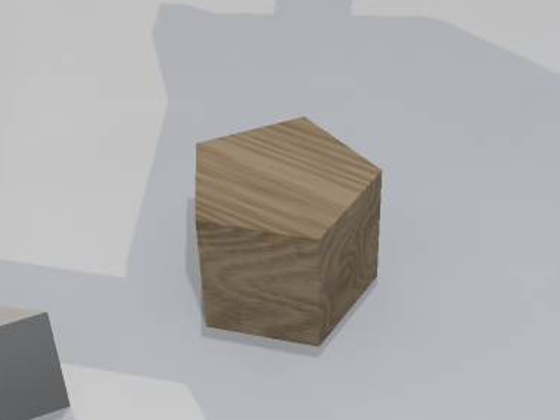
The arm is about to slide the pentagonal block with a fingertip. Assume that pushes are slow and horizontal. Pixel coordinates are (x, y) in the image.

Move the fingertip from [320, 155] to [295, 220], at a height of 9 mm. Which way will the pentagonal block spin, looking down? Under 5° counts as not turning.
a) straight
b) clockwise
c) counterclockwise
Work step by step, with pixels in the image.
In the image, it goes mostly down.
The center of mass is at [281, 230]. Projected to the push's height, it's at [281, 255].
The push's line passes through the center of mass.
Pushing down, through the center of mass, slides it with almost no turn.
Answer: a
